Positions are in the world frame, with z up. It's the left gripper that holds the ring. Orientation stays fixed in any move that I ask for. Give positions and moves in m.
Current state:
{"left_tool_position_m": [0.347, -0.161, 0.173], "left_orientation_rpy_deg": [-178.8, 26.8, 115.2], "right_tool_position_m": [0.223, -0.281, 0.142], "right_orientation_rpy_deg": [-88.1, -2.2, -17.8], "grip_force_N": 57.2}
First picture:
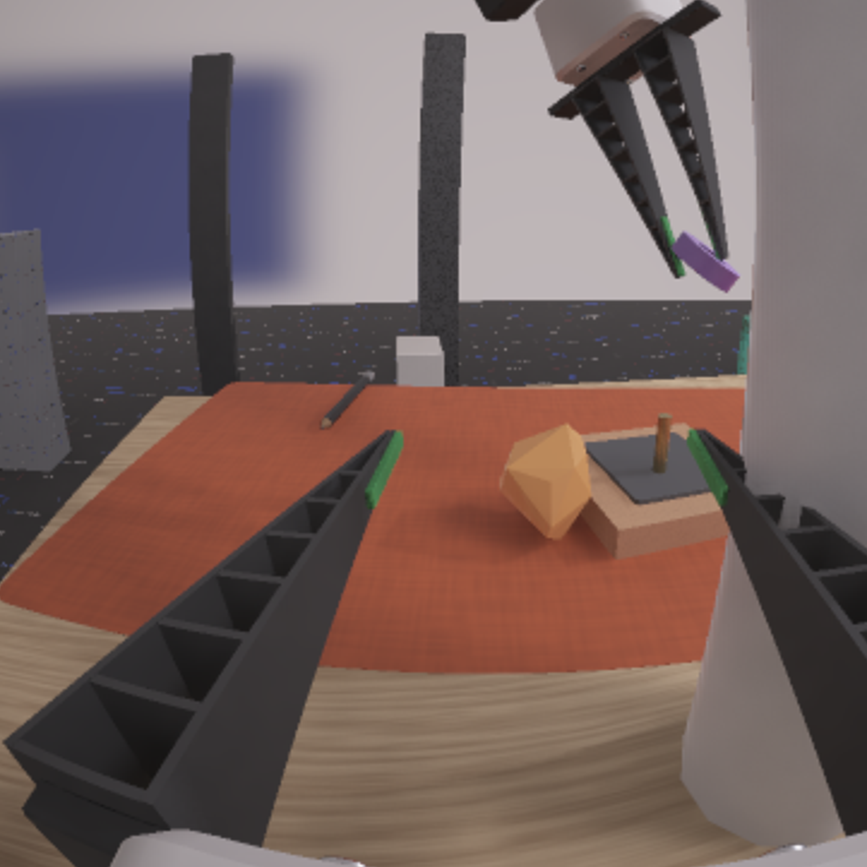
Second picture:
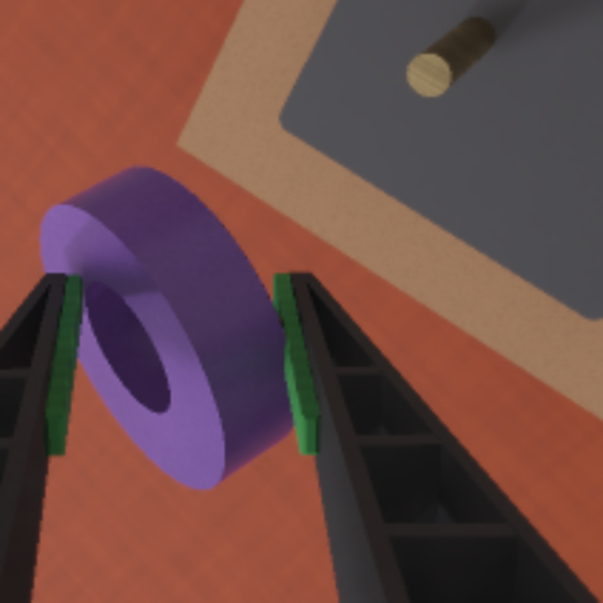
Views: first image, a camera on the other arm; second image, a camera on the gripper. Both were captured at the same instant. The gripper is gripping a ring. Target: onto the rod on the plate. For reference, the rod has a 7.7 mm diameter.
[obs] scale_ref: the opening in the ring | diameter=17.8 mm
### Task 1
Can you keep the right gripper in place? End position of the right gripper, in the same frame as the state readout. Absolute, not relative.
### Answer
[0.223, -0.281, 0.142]
